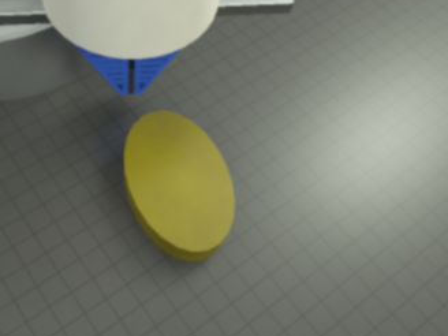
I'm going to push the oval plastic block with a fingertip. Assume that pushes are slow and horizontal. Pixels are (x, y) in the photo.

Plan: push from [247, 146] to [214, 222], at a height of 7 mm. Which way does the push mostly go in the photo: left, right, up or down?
down

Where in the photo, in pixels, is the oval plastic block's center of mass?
[176, 182]

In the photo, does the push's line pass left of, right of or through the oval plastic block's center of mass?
Right of it

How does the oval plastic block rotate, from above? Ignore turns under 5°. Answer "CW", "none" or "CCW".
CW
